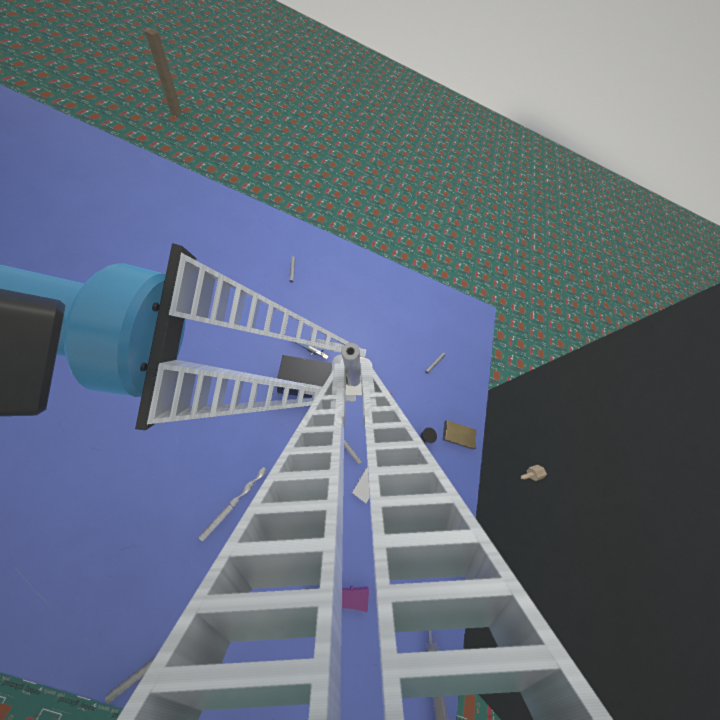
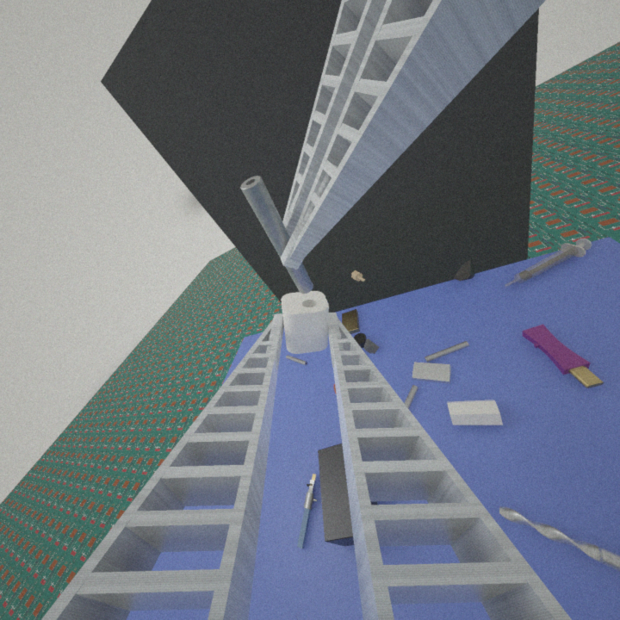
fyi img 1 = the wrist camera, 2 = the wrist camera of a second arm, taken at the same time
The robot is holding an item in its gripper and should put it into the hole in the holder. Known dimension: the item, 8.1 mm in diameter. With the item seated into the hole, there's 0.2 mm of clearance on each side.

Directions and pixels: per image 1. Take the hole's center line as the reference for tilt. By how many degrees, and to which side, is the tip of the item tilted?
14° to the right
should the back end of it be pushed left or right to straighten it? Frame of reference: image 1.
right
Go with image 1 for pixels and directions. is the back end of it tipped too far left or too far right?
left
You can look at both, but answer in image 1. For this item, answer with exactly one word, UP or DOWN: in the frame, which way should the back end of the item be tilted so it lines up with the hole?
DOWN
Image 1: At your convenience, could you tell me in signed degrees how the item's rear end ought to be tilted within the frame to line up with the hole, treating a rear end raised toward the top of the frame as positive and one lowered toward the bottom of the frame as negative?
-22°
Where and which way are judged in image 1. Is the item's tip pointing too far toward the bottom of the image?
Yes
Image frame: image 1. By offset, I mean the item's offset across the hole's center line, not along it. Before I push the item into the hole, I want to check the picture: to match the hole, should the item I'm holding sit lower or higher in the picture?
lower
